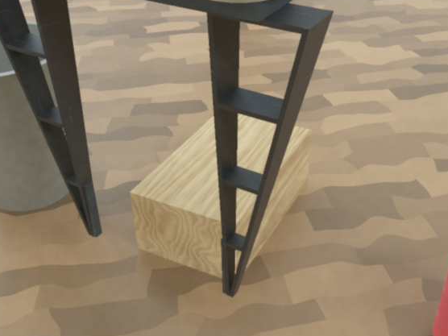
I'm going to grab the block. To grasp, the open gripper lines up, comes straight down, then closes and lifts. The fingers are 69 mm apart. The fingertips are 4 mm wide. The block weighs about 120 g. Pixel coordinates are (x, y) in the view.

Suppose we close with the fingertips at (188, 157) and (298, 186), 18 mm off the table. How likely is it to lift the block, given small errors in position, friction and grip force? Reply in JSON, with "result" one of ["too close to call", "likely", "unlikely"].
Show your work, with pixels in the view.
Way in: clear.
The fingers overlap it by 18 mm from their tips.
Width at the pads: 57 mm
Once gripped, the pads press on it head-on.
Weight: about 120 g
Center of mass: (228, 186), 16 mm horizontally from the middle of where it's gripped
The pads can hold that.
Answer: {"result": "likely"}
